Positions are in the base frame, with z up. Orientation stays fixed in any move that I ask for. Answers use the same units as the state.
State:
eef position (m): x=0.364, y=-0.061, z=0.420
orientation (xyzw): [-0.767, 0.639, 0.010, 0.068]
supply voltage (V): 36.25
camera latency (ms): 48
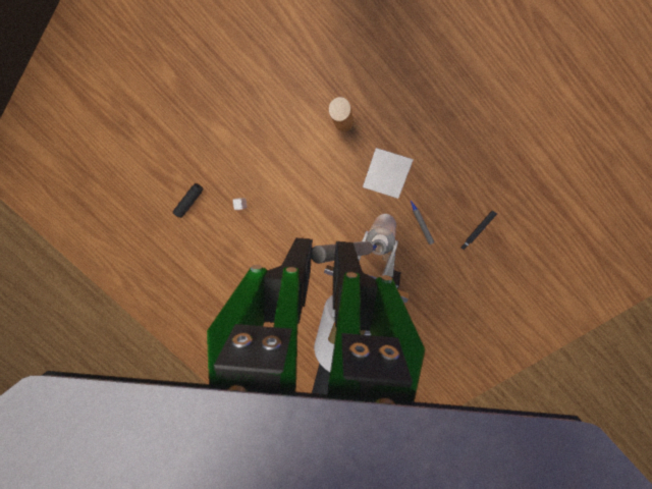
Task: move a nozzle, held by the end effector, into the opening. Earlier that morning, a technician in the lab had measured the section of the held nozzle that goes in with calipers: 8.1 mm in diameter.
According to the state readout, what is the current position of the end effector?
x=0.364, y=-0.061, z=0.420
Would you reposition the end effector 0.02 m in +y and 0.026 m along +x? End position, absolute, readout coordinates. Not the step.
x=0.390, y=-0.041, z=0.420
